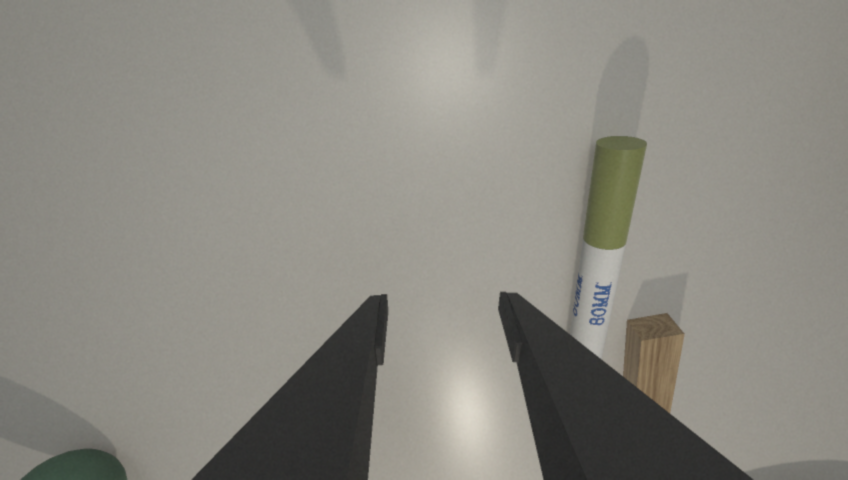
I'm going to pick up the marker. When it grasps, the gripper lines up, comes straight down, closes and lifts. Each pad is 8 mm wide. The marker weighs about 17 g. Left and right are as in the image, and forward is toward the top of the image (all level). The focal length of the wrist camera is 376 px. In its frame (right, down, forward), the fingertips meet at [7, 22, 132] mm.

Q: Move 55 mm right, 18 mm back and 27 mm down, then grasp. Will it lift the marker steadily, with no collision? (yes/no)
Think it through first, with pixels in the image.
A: Open fingertips: [518, 292] and [606, 290]
Their height above the table: 9 mm
Way in: a finger hits the marker at [610, 304].
Answer: no

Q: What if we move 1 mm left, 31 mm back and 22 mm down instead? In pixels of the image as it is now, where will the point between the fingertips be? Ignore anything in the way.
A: [436, 322]

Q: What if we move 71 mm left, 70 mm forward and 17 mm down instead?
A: [203, 82]
